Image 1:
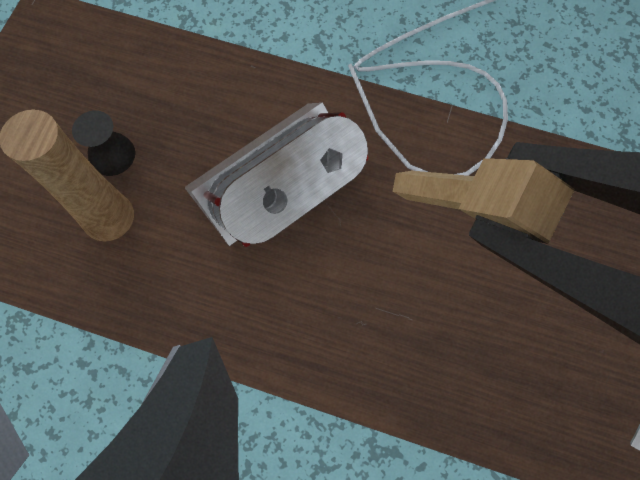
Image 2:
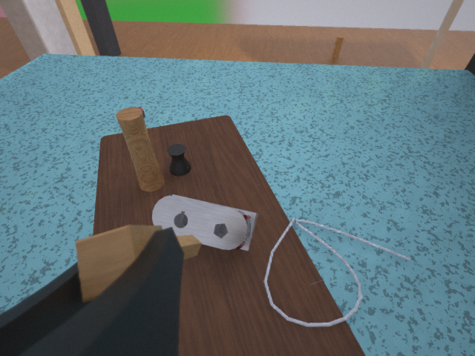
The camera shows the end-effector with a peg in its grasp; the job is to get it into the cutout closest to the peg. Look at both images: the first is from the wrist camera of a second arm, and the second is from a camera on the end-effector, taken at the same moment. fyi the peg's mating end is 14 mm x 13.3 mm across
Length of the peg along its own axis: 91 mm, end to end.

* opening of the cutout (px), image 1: x=332, y=160
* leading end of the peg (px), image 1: x=405, y=184
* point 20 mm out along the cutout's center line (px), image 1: x=346, y=162
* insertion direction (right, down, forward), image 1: [-0.37, -0.19, 0.91]
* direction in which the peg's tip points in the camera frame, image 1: [-0.36, -0.16, 0.92]
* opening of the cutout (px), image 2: x=220, y=230
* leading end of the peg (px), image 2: x=191, y=245
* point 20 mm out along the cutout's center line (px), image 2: x=215, y=231
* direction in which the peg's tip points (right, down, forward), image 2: [0.15, 0.19, 0.97]
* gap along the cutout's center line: 79.9 mm
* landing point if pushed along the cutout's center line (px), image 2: x=218, y=237
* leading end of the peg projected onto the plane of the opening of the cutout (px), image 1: x=337, y=170
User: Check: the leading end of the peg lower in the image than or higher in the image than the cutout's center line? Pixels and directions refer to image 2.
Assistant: lower
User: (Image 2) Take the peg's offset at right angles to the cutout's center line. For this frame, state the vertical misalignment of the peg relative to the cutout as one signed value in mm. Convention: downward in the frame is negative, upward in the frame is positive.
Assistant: -7.0 mm
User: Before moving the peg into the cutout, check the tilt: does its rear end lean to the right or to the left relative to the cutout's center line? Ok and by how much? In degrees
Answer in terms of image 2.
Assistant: 0.9 deg right
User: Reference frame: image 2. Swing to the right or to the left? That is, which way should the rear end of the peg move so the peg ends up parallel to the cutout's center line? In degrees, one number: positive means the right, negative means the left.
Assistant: -0.9
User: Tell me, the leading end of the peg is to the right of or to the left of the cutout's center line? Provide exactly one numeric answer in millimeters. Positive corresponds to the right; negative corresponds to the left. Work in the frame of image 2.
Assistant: -1.7
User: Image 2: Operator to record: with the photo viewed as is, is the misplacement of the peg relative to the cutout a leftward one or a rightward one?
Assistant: Leftward
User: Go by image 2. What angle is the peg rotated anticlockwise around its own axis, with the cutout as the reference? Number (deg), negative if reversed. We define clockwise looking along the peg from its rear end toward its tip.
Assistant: +28.7
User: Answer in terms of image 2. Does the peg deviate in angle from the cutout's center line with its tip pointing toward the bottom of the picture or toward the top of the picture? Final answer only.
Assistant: down
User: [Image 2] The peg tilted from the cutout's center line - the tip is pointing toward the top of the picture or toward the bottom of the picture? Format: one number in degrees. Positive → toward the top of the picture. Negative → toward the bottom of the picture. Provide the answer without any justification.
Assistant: -1.9
